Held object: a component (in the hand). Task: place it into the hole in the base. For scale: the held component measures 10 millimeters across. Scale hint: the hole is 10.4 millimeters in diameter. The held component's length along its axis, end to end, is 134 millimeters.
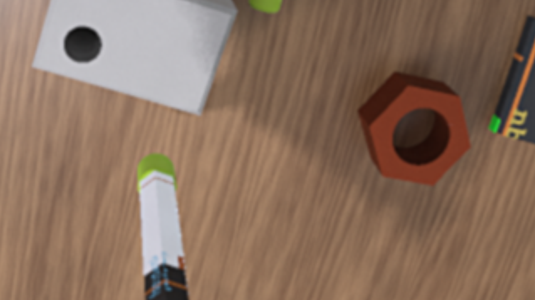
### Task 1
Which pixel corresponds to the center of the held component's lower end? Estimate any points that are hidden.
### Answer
[155, 169]

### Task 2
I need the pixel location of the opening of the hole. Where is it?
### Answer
[82, 44]

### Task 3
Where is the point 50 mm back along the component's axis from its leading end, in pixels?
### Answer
[163, 253]

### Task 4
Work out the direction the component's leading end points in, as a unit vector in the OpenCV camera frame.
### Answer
[0.00, -0.44, 0.90]

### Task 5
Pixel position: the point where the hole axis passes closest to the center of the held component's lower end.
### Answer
[81, 52]

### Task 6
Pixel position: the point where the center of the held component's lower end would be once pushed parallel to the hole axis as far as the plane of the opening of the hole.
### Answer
[154, 158]

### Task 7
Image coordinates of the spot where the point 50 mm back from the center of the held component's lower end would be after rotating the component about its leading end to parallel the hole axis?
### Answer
[163, 253]

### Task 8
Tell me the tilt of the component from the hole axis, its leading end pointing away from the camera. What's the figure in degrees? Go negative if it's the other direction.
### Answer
0

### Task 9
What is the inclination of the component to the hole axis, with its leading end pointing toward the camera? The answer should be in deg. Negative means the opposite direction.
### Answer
0

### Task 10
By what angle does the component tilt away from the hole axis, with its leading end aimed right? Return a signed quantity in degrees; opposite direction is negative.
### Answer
0

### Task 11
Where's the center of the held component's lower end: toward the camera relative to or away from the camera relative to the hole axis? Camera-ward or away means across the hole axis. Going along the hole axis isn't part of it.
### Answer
Away

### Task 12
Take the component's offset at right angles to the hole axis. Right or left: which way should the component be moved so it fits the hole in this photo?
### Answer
left

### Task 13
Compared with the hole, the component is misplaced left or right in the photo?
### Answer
Right
